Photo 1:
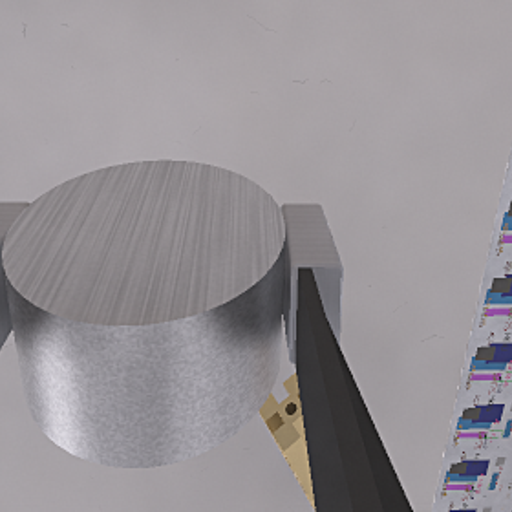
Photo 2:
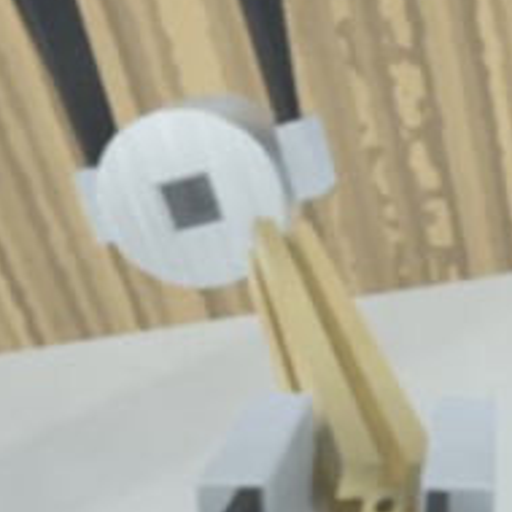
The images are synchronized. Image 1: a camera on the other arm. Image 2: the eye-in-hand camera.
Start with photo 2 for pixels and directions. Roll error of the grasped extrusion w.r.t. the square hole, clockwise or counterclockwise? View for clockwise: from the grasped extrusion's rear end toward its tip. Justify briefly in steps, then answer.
Across its tip, its midline runs from (248, 242) to (304, 247)
Matched to the square hole, that would run from (250, 254) to (303, 235)
So it's rolled about 28° clockwise
=> clockwise

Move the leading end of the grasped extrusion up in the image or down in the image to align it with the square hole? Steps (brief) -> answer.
Tip at (277, 244), square hole at (189, 205)
Gap along the axis ≈ 31.8 mm
Pushed straight in, it lands at (302, 209)
Its miss has a component of 4.2 px down in the image
Scale that way ≈ 3.07 px/mm
Offset = 4.2 / 3.07 = 1.4 mm
=> up

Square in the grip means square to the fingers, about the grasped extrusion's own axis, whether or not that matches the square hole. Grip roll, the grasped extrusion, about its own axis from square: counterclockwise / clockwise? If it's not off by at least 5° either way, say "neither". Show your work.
Across its tip, its midline runs from (248, 242) to (304, 247)
Square in the fingers, that would run from (248, 248) to (304, 241)
So it's rolled about 14° clockwise
=> clockwise

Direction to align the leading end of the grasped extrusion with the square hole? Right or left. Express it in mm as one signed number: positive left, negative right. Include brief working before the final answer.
Tip at (277, 244), square hole at (189, 205)
Gap along the axis ≈ 31.8 mm
Pushed straight in, it lands at (302, 209)
Its miss has a component of 113.3 px right
Scale that way ≈ 3.21 px/mm
Offset = 113.3 / 3.21 = 35.3 mm
=> 35.3

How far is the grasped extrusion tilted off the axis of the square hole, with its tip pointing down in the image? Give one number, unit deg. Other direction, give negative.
-2

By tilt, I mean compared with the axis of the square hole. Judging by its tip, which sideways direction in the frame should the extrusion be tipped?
Right

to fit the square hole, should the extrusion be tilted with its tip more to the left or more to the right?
right

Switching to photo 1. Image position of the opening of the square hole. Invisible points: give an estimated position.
(153, 338)

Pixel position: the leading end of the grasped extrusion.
(291, 408)

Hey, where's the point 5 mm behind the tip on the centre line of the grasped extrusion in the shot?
(297, 420)

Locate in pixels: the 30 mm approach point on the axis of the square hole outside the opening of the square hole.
(158, 434)

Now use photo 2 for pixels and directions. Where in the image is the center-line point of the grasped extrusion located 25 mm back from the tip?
(291, 280)

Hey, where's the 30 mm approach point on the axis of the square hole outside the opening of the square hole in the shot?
(149, 238)

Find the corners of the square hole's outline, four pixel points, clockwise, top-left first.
(156, 188), (203, 176), (221, 222), (174, 233)

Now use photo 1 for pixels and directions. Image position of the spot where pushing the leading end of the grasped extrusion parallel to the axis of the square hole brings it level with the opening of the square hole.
(294, 311)

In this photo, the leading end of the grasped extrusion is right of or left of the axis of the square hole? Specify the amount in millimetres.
34.4 mm right

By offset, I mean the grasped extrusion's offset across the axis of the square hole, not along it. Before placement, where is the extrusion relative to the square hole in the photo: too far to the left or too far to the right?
It's too far to the right.

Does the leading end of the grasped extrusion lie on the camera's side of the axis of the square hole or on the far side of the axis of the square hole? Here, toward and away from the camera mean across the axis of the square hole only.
far side

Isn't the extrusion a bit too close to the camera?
No
